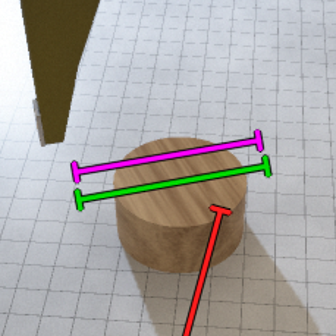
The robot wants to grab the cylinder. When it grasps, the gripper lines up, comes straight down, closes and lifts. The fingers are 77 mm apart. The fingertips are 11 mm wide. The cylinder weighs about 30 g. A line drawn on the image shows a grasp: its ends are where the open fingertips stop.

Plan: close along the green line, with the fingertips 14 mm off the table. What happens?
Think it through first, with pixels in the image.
Open fingertips: [78, 199] and [266, 166]
Way in: clear.
The fingers overlap it by 11 mm from their tips.
Width at the pads: 48 mm
Once gripped, the pads press on it about 15° from head-on.
Weight: about 30 g
Center of mass: [180, 203], 11 mm horizontally from the middle of where it's gripped
The pads can hold that.
Answer: It's held firmly, and lifts cleanly.
